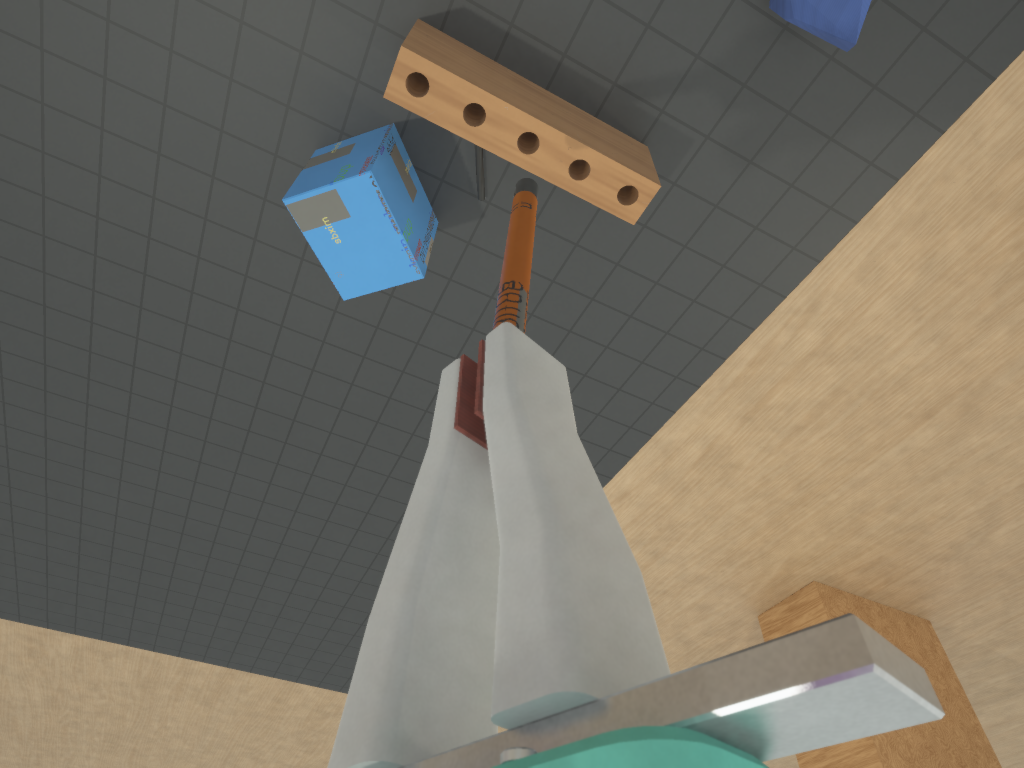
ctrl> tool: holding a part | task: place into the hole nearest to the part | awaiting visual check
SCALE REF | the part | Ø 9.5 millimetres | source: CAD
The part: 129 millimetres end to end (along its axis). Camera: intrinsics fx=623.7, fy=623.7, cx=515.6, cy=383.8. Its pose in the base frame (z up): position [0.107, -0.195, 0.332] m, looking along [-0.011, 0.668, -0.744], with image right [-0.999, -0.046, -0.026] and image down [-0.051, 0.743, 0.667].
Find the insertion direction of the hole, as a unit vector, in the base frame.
[0.00, 0.00, -1.00]

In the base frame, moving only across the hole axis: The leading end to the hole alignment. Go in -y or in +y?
-y

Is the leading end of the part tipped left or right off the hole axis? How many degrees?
right, 2°

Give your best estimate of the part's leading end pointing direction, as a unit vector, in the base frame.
[-0.04, 0.00, -1.00]

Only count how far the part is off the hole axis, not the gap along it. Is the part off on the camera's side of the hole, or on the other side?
the other side
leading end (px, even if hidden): (526, 188)
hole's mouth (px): (528, 143)
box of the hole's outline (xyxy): [517, 131, 539, 154]
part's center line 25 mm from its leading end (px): (523, 217)
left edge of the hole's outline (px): (517, 142)
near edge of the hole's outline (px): (528, 131)
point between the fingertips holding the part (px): (503, 371)
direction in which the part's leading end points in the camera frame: [0.07, -0.67, 0.74]
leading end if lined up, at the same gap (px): (527, 184)
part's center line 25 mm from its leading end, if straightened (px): (526, 217)
